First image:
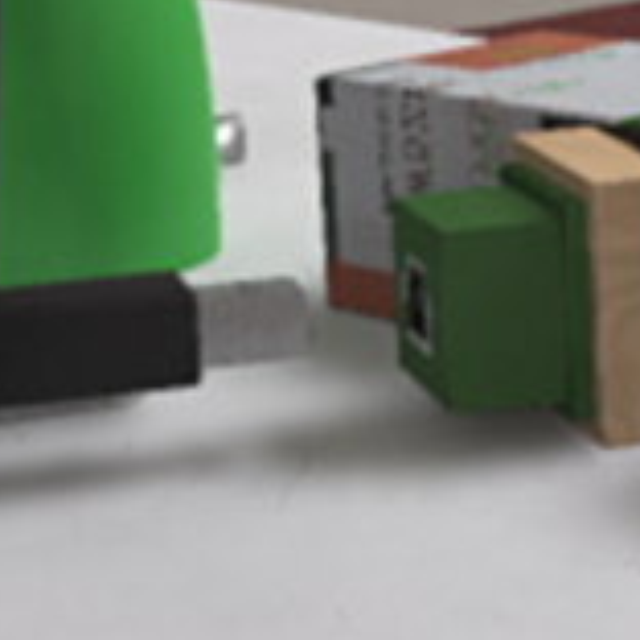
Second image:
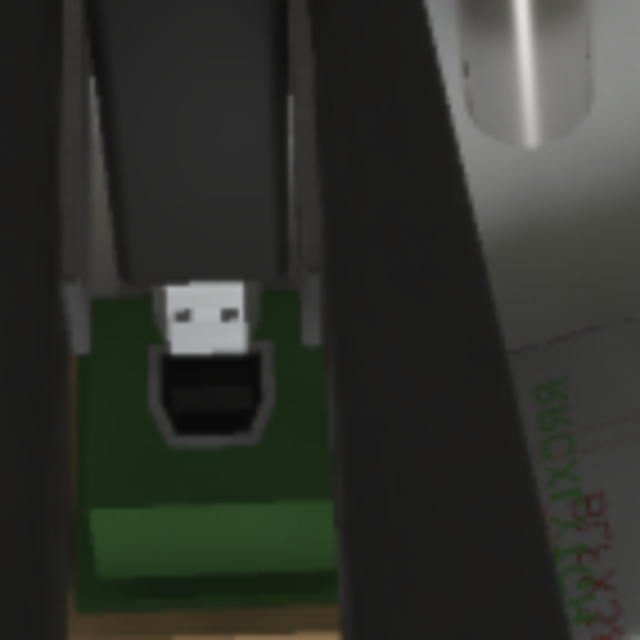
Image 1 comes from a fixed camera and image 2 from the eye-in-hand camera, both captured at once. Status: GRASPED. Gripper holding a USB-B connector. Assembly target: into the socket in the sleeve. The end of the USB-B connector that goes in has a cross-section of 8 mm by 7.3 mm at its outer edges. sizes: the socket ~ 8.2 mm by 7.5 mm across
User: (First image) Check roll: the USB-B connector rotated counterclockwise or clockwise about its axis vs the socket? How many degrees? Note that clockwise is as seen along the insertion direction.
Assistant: 0°
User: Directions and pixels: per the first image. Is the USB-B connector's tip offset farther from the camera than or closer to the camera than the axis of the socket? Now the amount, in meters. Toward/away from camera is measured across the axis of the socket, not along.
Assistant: 0.000 m
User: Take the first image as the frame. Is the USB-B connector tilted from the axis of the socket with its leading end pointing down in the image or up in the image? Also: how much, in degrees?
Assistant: 0°
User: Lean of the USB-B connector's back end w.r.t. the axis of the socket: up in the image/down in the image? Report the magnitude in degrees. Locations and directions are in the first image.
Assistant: 0°
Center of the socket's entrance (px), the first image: (417, 303)
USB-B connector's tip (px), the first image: (300, 314)
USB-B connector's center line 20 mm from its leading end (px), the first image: (113, 335)
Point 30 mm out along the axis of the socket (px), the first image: (139, 333)
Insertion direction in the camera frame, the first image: [0.98, -0.10, 0.19]
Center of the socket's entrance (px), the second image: (211, 393)
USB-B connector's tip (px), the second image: (207, 312)
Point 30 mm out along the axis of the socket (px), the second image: (199, 183)
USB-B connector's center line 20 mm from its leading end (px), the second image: (198, 163)
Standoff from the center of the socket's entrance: 0.013 m
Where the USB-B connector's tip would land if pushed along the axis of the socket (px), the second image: (212, 394)
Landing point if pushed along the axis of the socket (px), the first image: (417, 302)
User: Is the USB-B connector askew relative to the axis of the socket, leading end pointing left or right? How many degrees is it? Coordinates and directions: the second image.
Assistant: 0°
